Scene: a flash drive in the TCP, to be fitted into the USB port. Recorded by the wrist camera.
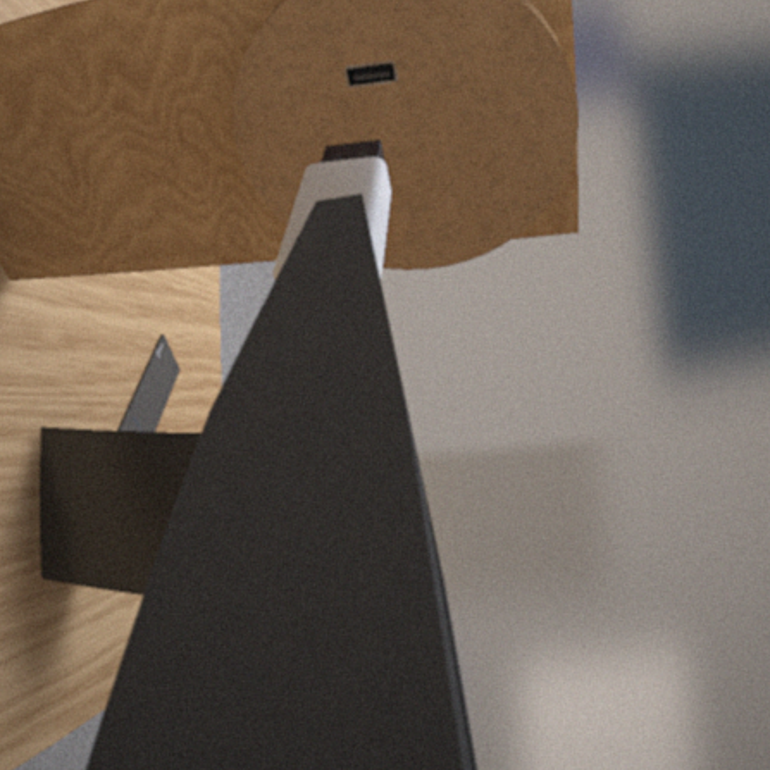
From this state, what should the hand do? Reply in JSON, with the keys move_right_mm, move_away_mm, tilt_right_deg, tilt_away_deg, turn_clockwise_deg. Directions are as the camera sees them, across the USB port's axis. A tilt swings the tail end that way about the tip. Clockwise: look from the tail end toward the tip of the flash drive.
{"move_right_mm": 0.1, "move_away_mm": -0.3, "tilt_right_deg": 0, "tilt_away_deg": 0, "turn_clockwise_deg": 0}
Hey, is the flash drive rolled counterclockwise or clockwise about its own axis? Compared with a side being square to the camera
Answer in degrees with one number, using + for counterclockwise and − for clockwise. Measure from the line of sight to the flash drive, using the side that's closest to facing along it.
21
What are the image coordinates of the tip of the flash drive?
(354, 151)
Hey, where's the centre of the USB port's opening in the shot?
(370, 74)
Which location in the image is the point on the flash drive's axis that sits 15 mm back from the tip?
(346, 189)
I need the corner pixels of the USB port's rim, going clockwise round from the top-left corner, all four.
(345, 68), (393, 62), (396, 80), (349, 86)
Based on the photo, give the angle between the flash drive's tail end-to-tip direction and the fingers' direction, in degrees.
6 deg
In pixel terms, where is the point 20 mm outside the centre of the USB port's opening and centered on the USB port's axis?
(364, 106)
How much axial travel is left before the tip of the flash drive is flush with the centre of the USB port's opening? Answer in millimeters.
41.7 mm
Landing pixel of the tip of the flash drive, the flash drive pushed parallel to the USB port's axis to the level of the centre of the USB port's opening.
(370, 75)
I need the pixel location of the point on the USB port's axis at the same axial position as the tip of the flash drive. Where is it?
(355, 150)
